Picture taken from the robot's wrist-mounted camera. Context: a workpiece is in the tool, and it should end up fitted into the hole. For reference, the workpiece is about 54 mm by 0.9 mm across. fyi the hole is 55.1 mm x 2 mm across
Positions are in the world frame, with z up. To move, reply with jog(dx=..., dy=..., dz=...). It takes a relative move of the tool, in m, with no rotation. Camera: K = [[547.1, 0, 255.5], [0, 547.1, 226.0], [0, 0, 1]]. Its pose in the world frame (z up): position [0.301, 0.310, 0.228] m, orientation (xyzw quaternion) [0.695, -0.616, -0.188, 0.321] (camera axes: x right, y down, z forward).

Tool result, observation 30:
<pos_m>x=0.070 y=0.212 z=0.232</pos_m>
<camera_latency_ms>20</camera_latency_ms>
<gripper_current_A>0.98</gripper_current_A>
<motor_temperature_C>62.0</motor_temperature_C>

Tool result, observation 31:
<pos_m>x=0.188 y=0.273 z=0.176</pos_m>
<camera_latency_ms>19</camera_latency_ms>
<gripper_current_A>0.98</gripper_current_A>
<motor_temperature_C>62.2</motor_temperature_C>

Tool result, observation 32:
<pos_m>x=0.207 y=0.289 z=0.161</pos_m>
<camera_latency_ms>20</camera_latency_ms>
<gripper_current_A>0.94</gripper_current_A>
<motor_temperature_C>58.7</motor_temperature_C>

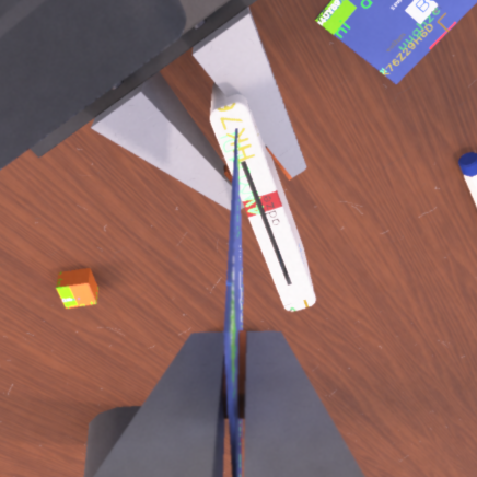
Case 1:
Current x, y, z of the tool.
x=0.207 y=0.289 z=0.161

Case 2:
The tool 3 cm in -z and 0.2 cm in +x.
jog(dx=0.002, dy=0.000, dz=-0.030)

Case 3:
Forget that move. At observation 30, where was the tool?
x=0.070 y=0.212 z=0.232
